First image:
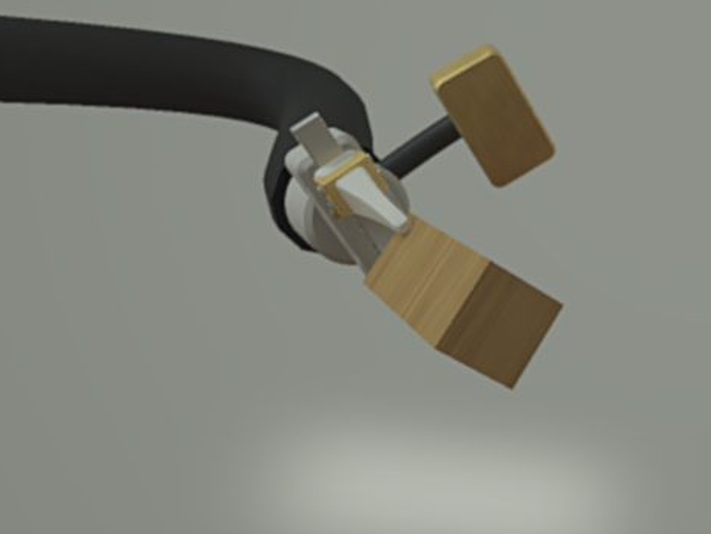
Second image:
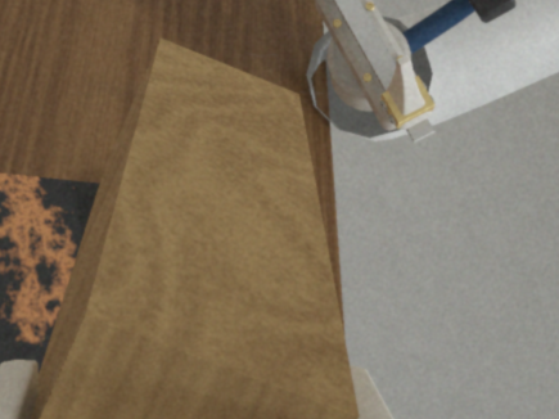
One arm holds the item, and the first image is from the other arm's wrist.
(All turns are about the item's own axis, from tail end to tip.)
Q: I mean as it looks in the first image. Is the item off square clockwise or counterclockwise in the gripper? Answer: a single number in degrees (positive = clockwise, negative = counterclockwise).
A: -22
